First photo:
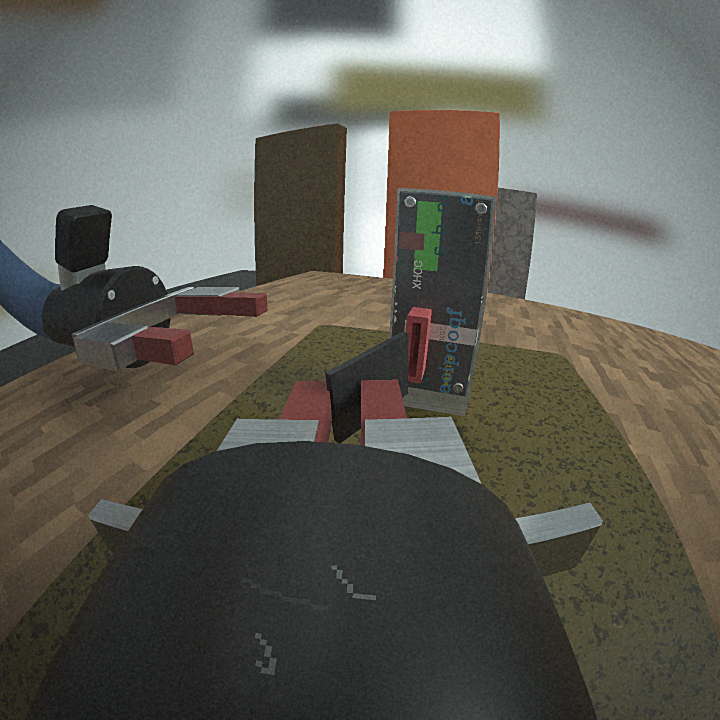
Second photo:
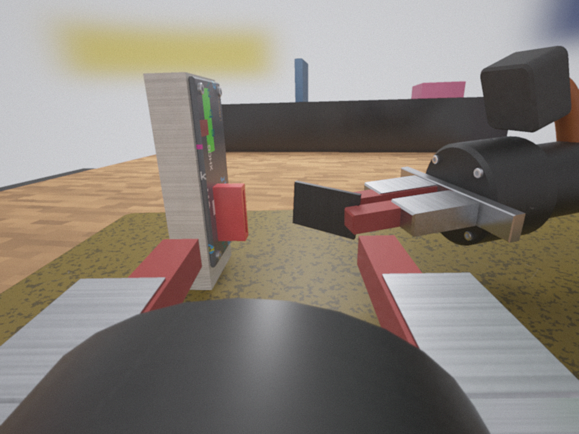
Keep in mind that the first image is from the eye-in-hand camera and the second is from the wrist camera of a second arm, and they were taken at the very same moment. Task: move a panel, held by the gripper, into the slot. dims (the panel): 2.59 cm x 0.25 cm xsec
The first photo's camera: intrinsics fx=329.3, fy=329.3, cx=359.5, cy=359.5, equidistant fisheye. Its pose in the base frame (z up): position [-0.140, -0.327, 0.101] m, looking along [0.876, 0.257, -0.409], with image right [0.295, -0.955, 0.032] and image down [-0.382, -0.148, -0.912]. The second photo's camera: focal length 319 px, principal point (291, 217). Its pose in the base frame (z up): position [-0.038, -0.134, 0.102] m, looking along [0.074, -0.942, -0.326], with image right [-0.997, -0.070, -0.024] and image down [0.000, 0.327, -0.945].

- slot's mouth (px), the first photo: (414, 350)
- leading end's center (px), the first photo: (405, 363)
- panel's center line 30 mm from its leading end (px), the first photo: (351, 398)
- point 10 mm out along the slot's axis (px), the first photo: (411, 358)
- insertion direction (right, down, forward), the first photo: [0.30, -0.38, 0.88]
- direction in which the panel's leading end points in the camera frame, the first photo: [0.67, -0.37, 0.64]
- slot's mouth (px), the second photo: (245, 212)
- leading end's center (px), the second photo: (294, 202)
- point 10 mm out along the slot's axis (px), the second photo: (261, 212)
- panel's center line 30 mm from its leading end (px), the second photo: (342, 213)
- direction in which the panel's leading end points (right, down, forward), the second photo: [-0.87, -0.23, 0.43]
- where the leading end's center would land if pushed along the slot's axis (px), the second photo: (244, 202)
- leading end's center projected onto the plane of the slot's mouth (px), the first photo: (416, 338)

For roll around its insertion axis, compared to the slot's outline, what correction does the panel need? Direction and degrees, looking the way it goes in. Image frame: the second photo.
Clockwise 4°

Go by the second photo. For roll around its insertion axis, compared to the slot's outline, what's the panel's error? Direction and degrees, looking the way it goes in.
Counterclockwise 4°

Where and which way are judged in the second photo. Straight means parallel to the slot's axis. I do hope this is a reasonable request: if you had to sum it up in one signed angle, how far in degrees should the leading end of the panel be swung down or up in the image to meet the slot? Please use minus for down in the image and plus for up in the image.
-13°

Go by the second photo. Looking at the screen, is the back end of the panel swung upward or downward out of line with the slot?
downward

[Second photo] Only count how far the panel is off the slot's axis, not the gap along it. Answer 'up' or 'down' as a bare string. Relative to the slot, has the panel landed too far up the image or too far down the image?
up

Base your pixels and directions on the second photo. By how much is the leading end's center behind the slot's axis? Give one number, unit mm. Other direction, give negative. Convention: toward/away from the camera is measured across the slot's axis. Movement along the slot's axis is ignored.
-1

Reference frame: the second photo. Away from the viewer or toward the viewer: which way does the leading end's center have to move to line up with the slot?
away

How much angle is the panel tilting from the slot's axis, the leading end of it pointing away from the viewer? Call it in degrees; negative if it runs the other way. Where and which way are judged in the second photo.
23

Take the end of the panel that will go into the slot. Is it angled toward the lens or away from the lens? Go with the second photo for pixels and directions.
Away from the lens

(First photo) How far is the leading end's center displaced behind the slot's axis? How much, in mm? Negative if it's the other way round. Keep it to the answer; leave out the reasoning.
-6

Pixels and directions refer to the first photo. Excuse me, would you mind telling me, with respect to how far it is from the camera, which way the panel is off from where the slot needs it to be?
Too near the camera
